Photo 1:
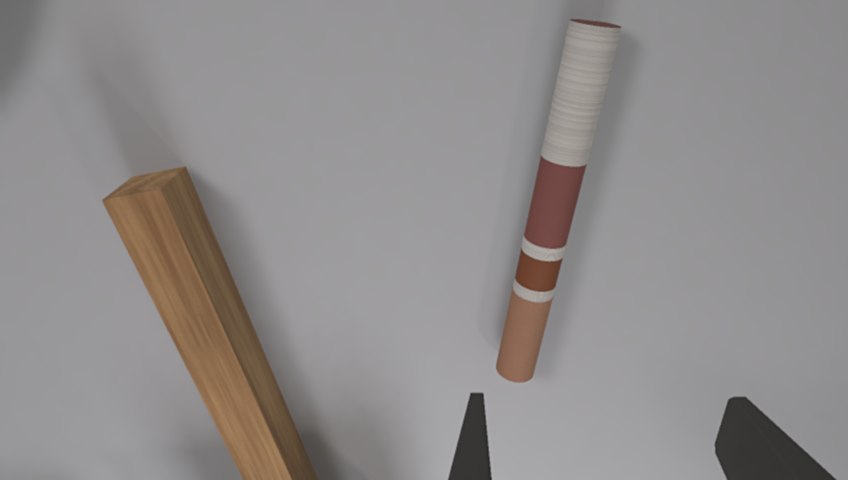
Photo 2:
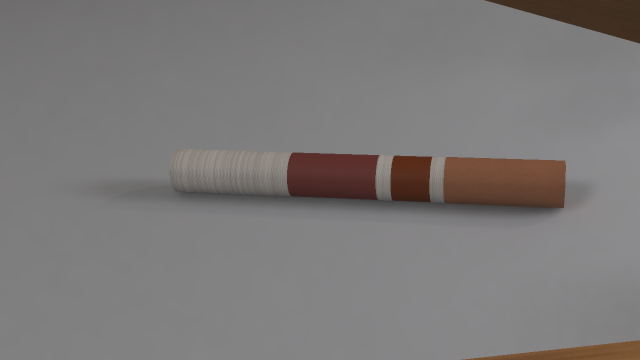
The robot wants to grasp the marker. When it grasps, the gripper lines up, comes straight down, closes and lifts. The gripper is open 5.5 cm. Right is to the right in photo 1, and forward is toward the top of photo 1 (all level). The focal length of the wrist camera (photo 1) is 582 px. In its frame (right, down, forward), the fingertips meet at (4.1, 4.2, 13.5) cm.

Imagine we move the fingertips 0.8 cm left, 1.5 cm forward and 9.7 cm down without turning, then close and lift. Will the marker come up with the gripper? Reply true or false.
true
